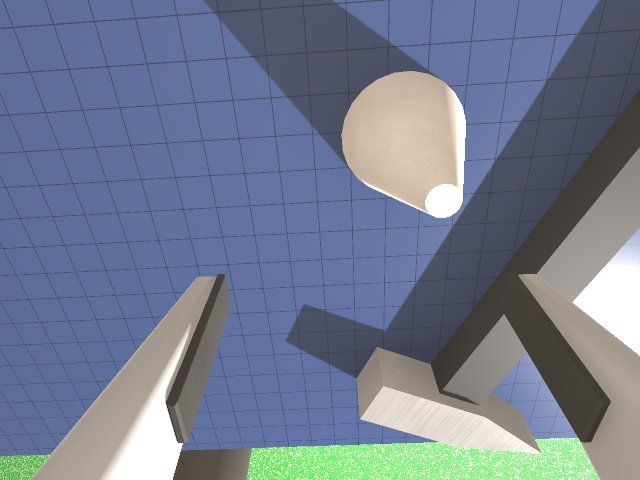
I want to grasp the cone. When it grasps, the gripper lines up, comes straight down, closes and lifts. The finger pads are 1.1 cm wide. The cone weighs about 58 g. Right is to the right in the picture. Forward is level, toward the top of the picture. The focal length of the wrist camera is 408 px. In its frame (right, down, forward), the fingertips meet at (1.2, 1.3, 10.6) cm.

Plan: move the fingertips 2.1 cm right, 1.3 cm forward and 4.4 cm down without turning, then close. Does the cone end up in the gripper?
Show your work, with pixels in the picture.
Open fingertips: (312, 181) and (523, 179)
Their height above the table: 4.8 cm
Way in: clear.
The fingers overlap it by 2.2 cm from their tips.
Width at the pads: 2.3 cm
Once gripped, the pads press on it about 15° from head-on.
Weight: about 58 g
Center of mass: (412, 151), 0.2 cm horizontally from the middle of where it's gripped
The pads can hold that.
Answer: Yes

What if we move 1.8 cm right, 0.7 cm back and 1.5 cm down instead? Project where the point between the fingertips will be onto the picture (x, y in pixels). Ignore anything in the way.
(419, 280)

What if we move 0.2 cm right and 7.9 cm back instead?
(357, 471)

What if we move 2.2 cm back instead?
(360, 353)
